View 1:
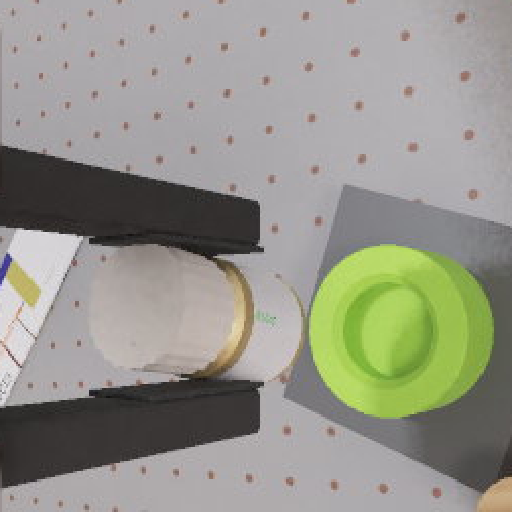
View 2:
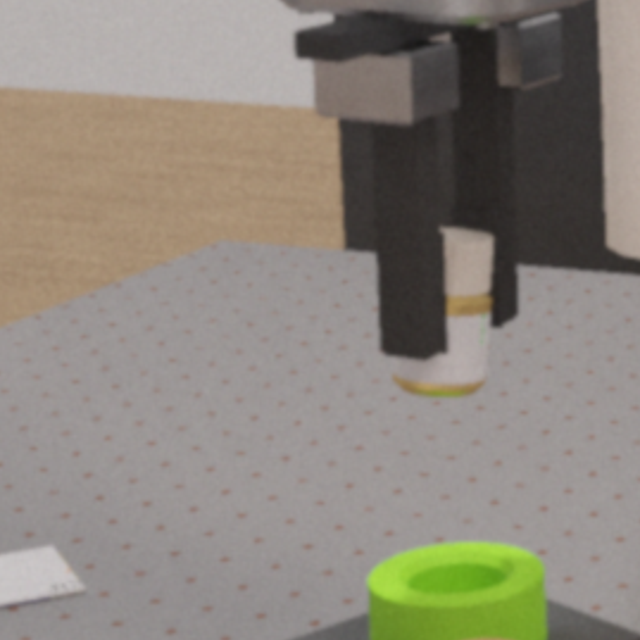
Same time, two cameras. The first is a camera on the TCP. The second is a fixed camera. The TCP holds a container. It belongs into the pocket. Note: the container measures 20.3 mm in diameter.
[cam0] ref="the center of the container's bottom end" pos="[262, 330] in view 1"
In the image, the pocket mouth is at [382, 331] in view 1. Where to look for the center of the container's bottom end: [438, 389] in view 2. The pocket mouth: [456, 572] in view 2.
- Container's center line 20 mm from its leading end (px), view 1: [197, 316]

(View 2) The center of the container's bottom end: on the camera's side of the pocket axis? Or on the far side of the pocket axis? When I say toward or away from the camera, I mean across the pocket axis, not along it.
Far side

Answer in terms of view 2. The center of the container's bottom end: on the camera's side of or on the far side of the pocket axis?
Far side
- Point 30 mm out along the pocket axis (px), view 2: [451, 445]

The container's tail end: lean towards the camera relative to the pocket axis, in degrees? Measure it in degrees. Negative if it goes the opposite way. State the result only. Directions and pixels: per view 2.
-4

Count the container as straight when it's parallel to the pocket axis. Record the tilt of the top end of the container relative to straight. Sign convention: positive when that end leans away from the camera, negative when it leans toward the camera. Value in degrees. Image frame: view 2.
4°

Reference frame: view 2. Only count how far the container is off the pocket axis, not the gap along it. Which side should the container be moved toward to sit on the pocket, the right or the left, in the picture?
right

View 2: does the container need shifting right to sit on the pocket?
yes
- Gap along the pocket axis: 42.5 mm
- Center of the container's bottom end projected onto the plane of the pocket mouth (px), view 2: [445, 569]

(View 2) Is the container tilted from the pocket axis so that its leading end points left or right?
Left
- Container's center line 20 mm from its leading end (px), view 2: [444, 302]
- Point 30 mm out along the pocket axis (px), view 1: [313, 333]
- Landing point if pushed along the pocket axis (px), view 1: [368, 327]

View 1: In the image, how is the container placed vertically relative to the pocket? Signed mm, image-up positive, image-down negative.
+0.9 mm

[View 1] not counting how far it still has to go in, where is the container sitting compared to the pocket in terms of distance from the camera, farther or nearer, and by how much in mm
farther, 3.4 mm

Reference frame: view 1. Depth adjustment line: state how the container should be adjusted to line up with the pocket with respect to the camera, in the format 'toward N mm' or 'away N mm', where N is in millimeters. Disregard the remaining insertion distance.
toward 3.4 mm
